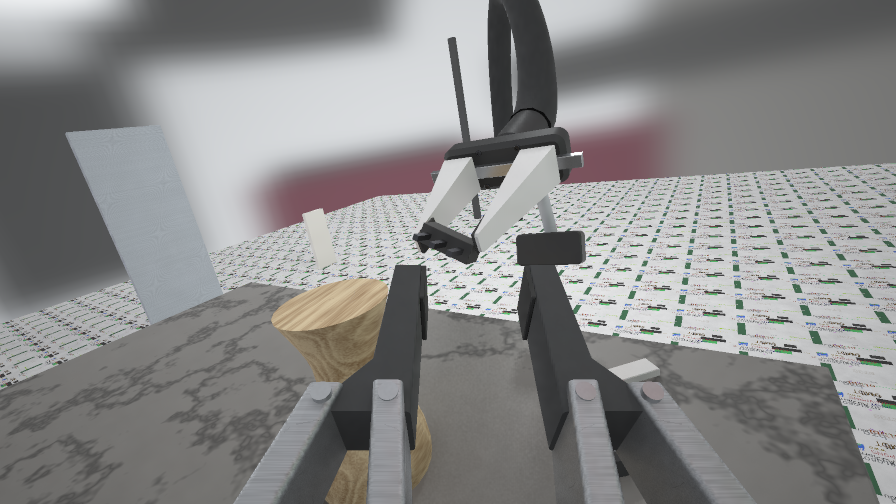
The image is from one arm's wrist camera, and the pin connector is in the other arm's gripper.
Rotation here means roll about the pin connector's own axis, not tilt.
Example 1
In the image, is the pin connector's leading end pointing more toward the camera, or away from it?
Toward

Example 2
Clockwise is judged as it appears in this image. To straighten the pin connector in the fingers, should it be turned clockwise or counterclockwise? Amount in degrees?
Counterclockwise, 25°

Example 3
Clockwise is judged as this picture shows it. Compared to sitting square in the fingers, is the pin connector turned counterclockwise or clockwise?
Clockwise

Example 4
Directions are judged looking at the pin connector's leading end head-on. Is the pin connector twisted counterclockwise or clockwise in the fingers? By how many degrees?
Clockwise, 25°
